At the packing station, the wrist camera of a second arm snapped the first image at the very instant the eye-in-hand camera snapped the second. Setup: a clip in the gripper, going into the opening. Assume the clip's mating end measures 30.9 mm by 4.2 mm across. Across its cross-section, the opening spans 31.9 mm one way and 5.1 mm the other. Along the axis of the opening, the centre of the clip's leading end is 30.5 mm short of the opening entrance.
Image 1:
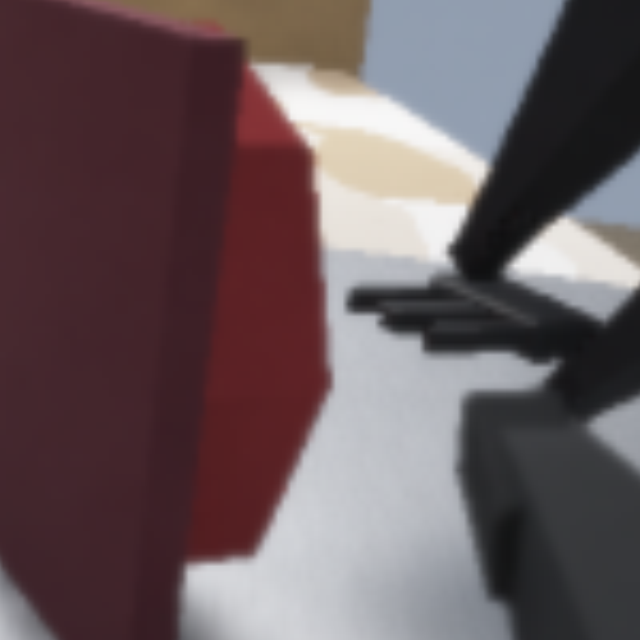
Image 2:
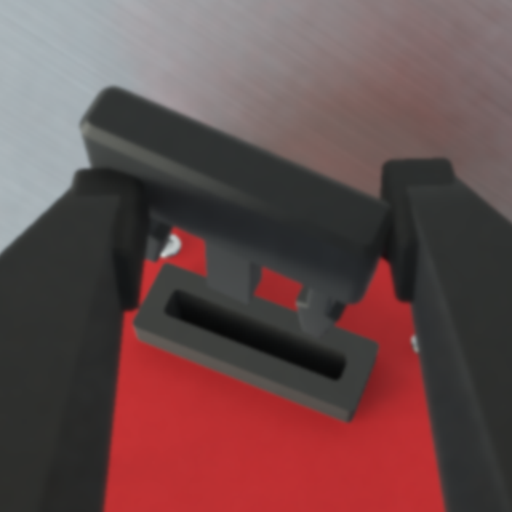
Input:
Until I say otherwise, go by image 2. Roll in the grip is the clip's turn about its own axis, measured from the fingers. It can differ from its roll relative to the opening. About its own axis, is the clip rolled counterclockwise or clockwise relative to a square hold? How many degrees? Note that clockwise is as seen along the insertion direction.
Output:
27 deg clockwise
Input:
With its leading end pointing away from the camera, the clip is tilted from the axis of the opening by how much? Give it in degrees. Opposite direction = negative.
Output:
3
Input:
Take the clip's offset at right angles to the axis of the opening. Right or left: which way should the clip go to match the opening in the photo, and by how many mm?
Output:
Right, 2 mm
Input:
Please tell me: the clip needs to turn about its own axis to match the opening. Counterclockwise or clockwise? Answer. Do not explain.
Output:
Counterclockwise
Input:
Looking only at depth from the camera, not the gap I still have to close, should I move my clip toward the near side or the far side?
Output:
Toward the far side.
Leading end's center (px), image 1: [387, 319]
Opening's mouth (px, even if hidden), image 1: [217, 359]
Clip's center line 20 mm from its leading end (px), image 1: [488, 316]
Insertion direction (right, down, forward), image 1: [-0.87, 0.10, -0.48]
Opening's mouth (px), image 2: [255, 333]
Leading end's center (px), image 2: [234, 284]
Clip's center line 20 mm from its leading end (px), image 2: [234, 218]
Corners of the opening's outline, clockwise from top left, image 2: [174, 287], [350, 355], [339, 382], [161, 313]
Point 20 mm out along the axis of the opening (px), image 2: [251, 282]
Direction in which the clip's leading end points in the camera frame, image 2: [-0.05, 0.42, 0.90]
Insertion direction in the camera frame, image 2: [-0.01, 0.47, 0.88]
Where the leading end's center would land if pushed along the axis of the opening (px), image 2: [242, 363]
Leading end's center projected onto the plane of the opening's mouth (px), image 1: [222, 325]
